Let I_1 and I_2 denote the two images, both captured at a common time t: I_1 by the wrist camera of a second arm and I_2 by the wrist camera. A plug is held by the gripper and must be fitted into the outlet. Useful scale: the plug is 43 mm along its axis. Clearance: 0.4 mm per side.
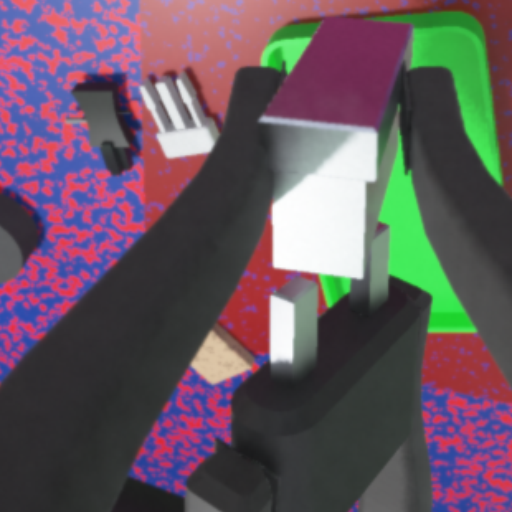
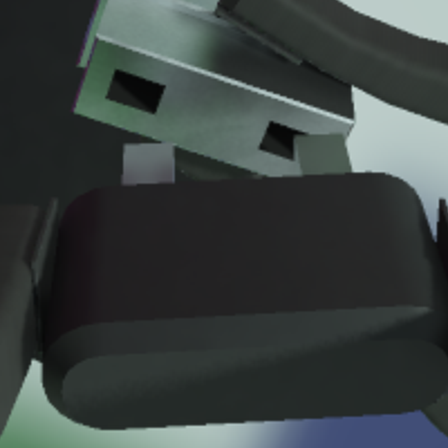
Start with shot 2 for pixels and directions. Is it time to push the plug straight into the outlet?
No. Swing the plug's tail end 5.2° left and 2.1° towards the camera, pivoting on its tip. Twist it 21.6° clockwise, as seen from its tail end. Shift the plug 3 mm left. Then slide it straight in.
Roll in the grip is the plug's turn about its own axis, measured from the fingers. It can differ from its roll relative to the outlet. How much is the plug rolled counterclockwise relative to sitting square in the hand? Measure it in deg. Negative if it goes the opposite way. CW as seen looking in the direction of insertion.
1.5
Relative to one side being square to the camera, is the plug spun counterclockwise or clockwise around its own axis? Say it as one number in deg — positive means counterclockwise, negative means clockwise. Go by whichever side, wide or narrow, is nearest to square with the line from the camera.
-2.9
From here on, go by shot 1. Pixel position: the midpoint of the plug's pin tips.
(335, 254)
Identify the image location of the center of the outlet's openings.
(343, 203)
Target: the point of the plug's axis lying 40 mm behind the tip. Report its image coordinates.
(329, 465)
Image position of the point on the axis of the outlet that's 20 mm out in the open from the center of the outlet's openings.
(341, 307)
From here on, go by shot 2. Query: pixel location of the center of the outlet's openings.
(212, 117)
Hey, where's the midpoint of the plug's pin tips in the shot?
(234, 149)
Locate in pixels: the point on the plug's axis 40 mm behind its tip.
(254, 362)
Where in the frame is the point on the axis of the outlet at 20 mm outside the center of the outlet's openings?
(203, 196)
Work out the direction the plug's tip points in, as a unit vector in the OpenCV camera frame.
[-0.04, -0.54, 0.84]
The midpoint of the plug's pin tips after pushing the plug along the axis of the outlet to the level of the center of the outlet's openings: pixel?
(236, 122)
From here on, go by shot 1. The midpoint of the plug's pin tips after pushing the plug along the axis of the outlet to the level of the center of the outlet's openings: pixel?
(336, 214)
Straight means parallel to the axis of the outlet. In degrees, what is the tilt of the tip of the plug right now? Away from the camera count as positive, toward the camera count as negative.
+5.6°
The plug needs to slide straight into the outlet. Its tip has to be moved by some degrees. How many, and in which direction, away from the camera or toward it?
5.6 degrees, toward the camera.
